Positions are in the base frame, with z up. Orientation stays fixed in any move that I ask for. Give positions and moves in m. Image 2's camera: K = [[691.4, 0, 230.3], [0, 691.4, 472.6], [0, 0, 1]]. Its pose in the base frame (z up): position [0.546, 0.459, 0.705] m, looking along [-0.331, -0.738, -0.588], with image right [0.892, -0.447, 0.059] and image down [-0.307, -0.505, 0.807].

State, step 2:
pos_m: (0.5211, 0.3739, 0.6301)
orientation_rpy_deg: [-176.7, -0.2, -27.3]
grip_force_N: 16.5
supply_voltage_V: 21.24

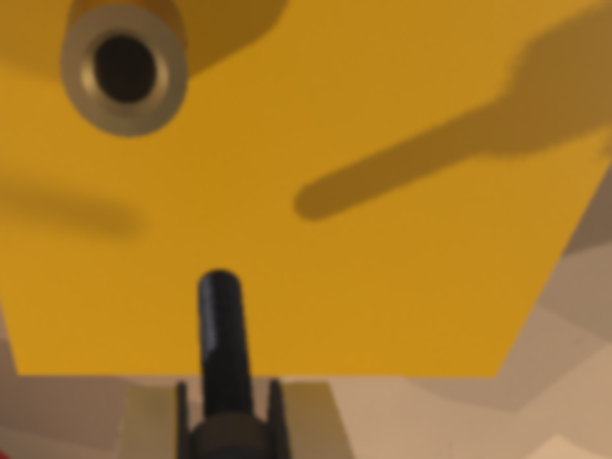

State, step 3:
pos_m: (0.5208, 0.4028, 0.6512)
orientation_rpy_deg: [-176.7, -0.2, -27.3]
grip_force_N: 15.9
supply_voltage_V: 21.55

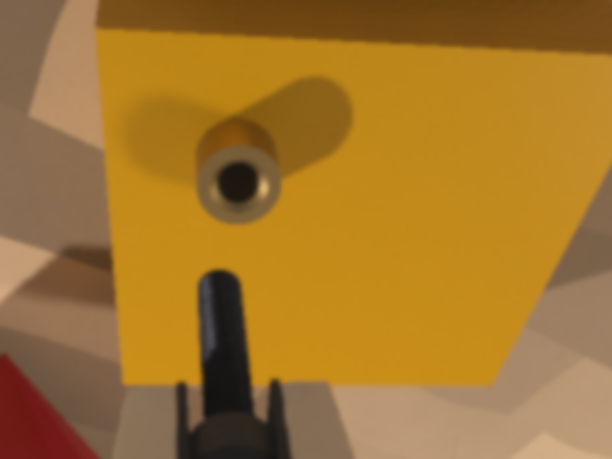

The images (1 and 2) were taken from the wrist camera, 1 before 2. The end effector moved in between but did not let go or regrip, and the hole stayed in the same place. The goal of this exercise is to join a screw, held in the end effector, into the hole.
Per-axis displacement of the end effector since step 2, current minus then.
(-0.0003, 0.0289, 0.0211)

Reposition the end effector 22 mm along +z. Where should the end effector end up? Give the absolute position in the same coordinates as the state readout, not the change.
(0.5208, 0.4028, 0.6732)
